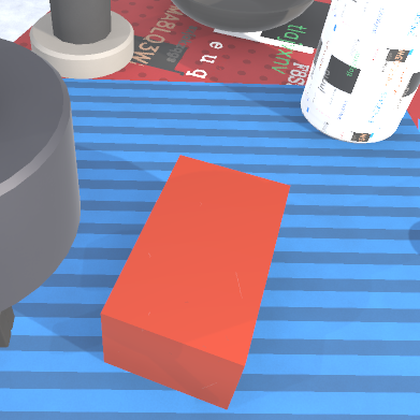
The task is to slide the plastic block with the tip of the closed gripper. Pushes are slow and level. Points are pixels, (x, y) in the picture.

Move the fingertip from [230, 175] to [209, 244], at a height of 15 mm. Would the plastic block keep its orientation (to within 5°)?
Yes.
